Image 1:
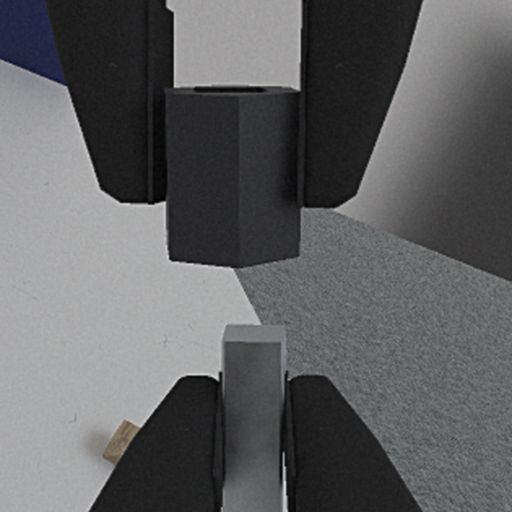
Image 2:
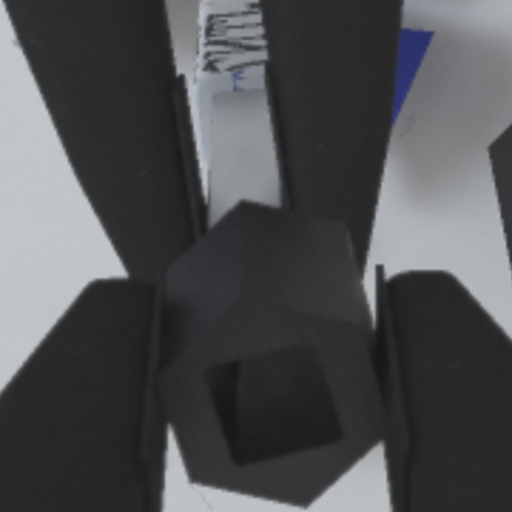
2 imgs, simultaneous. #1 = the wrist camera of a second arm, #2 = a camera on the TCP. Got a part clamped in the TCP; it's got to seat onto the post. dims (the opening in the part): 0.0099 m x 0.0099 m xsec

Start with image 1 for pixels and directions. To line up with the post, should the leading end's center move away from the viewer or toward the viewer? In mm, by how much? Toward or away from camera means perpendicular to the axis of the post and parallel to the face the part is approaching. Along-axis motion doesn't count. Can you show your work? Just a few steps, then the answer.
Image 1: leading end at (231, 250), post at (254, 333)
Image 2: leading end at (270, 292), post at (249, 306)
Let g be the gap along the axis, d the offset away from image 1's camera, and s the offset to the right in image 1
s ≈ -3.5 mm
In image 1 it looks 11.8 mm out along the axis: 0.96 g + 0.28 d = 11.8
In image 2 it looks -1.3 mm out along the axis: 0.47 g + 0.87 d + 0.14 s = -1.3
Solving: g = 14.9 mm, d = -9.0 mm
=> 9.0 mm away

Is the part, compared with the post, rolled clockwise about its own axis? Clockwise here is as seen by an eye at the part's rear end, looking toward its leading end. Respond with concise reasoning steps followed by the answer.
Across its leading end, its midline runs from (167, 252) to (293, 248)
Matched to the post, that would run from (168, 249) to (294, 251)
So it's rolled about 10° anticlockwise
=> no

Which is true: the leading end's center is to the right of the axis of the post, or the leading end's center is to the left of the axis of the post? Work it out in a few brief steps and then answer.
Leading end at (231, 250), post at (254, 333)
Gap along the axis ≈ 14.9 mm
Pushed straight on, it lands at (231, 350)
Its miss has a component of 23.2 px to the left
Scale that way ≈ 6.61 px/mm
Offset = 23.2 / 6.61 = 3.5 mm
=> left

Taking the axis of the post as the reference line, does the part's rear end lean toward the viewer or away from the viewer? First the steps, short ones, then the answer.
If it were straight, the part would be seen about 79° from end-on
It's seen about 76° from end-on
Its rear end leans 79 - 76 = 3° toward the viewer, so its leading end points away from the viewer
=> toward

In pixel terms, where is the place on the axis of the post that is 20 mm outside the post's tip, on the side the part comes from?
(255, 206)

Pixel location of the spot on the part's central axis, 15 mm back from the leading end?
(230, 146)

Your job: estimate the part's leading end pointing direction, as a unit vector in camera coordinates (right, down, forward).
[0.00, 0.97, 0.24]

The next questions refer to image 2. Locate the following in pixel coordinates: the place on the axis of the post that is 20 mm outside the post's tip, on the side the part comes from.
(250, 402)

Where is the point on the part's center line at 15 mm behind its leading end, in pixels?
(272, 362)

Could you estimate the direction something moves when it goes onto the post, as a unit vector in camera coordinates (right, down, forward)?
[0.00, -0.32, 0.95]

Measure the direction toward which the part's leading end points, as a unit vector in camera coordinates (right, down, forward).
[0.01, -0.28, 0.96]

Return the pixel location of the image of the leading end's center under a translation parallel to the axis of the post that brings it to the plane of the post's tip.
(268, 228)

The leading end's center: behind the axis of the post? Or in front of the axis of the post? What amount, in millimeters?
9.3 mm in front

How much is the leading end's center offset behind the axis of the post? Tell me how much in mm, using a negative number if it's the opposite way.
-9.3
